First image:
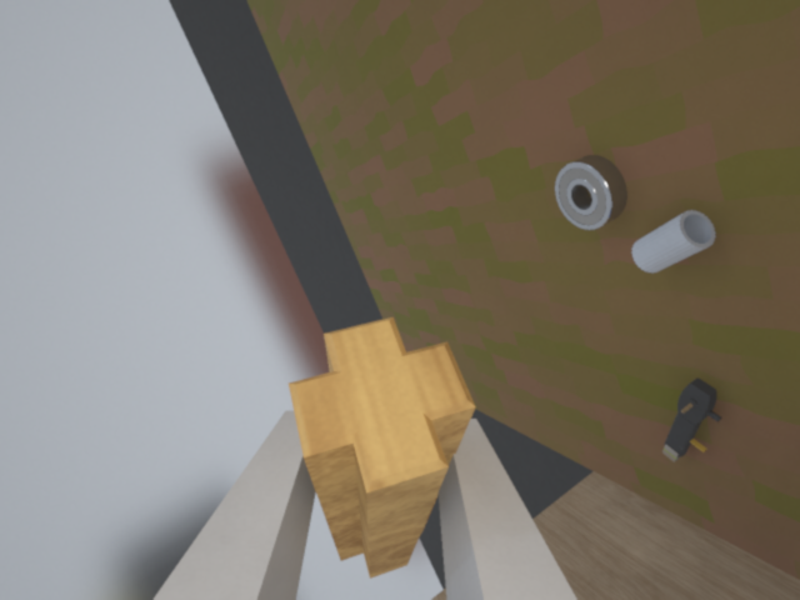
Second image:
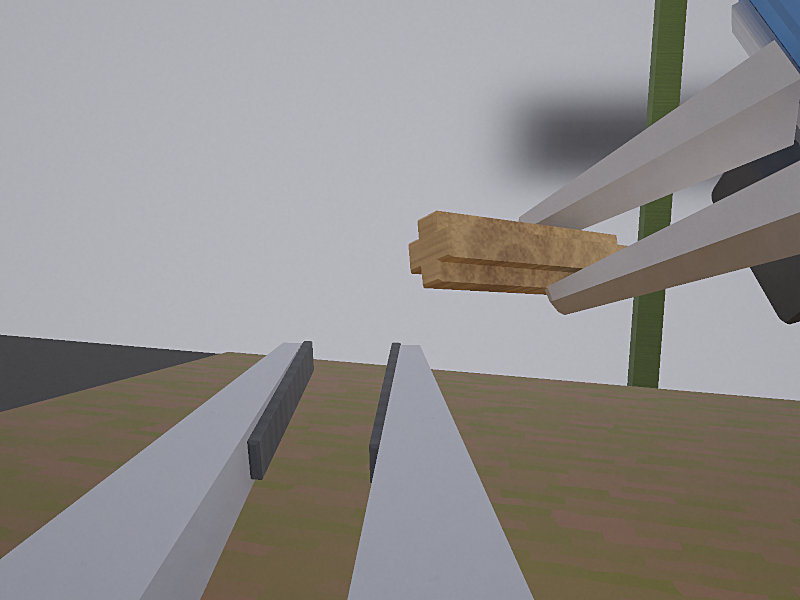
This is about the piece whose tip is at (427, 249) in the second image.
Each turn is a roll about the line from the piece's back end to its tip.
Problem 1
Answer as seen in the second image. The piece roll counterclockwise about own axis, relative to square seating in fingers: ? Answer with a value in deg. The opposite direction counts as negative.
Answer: -19

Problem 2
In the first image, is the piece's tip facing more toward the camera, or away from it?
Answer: Away

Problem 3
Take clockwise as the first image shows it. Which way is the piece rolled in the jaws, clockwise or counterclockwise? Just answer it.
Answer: Counterclockwise
